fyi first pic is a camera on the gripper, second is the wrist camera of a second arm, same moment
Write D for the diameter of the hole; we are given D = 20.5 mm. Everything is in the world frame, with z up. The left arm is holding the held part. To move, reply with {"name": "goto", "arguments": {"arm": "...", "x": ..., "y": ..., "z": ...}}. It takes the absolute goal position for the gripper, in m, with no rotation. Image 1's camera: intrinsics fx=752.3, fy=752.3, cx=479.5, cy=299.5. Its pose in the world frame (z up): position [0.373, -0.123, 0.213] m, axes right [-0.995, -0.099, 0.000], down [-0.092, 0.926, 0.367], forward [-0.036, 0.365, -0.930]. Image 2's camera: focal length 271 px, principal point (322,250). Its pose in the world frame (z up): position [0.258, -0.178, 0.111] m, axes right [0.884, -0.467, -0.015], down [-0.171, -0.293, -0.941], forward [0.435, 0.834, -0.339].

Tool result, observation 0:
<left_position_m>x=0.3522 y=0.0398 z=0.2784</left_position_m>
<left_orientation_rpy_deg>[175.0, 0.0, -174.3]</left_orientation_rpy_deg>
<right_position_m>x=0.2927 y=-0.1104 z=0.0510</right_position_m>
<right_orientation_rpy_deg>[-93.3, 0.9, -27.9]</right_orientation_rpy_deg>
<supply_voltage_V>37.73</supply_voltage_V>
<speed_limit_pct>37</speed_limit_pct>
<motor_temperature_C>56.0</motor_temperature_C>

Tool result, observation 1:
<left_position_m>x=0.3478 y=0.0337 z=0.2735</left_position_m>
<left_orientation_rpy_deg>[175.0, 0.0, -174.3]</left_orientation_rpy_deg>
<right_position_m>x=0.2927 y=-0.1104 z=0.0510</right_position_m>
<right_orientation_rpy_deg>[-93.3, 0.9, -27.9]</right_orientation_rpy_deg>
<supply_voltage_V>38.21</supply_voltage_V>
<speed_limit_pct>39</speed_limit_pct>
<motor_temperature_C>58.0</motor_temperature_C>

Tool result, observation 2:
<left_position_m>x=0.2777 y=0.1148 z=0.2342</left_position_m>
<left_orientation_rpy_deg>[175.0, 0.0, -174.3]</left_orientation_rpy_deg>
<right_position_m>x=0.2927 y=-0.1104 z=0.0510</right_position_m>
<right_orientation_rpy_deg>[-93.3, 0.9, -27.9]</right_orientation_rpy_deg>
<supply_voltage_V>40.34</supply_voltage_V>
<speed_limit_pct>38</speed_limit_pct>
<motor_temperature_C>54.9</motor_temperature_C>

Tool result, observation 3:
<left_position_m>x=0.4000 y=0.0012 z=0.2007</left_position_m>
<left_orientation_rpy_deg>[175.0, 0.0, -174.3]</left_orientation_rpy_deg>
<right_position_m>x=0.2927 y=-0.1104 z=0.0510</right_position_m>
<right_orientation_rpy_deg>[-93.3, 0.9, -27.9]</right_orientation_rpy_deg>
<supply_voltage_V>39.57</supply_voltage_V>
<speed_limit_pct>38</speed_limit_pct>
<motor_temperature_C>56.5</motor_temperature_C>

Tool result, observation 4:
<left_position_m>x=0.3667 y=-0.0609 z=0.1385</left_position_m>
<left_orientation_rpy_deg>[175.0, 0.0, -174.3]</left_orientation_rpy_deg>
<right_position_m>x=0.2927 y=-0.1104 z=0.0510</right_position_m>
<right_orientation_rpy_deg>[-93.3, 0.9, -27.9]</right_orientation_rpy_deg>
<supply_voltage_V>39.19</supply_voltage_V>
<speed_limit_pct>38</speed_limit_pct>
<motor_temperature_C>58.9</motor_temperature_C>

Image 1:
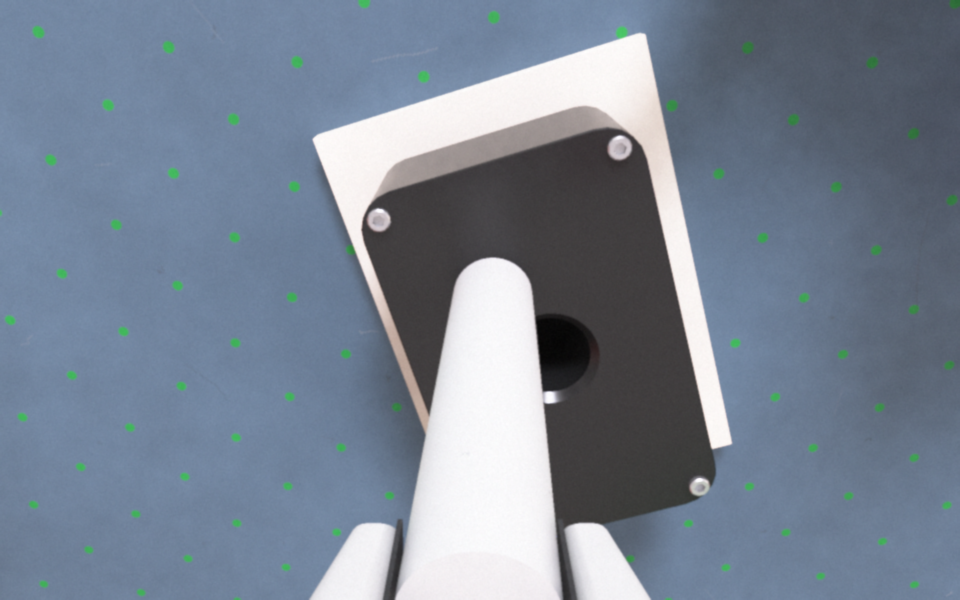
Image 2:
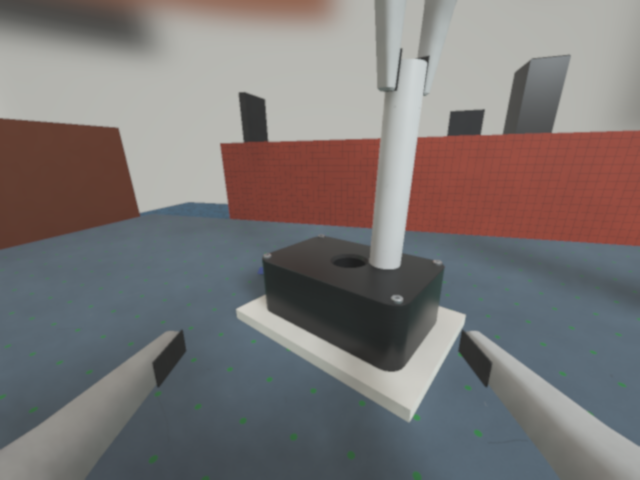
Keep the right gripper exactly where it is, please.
{"name": "goto", "arguments": {"arm": "right", "x": 0.2927, "y": -0.1104, "z": 0.0510}}
